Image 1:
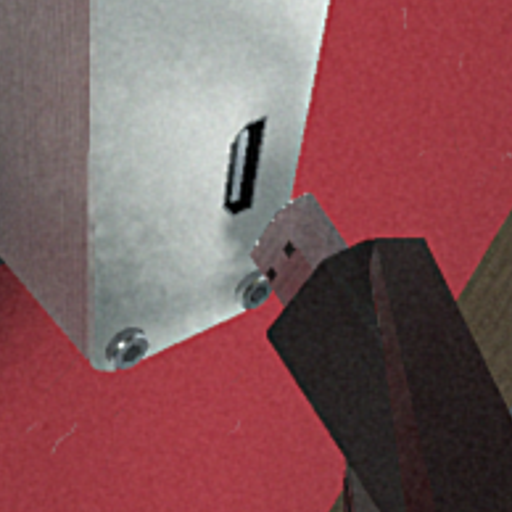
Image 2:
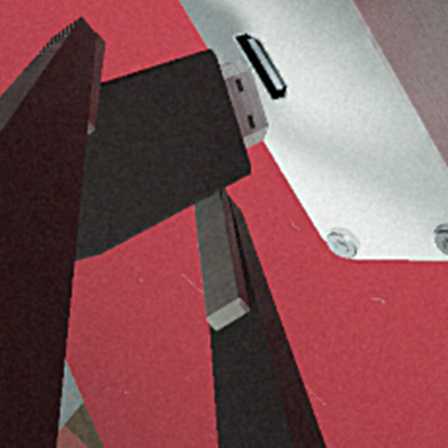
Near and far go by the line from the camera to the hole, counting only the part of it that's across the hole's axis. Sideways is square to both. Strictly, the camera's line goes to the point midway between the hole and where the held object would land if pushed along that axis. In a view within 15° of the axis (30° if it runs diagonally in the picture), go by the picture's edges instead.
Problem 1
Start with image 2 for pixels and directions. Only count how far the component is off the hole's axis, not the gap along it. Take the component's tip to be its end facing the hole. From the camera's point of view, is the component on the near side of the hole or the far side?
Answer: The near side.

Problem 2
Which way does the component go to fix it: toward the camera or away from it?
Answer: Away from the camera, 3.3 mm.

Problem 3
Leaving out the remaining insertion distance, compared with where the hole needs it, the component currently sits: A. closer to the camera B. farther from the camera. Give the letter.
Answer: A

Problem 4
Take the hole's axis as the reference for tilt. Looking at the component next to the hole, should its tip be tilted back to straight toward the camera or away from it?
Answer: Its tip should be tilted back toward the camera.

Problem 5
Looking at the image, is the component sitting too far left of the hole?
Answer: No

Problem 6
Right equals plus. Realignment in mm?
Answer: -1.9 mm

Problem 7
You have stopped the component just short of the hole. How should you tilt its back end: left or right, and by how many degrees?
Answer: Right, 18°

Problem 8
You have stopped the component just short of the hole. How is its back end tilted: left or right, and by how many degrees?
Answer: Left, 18°
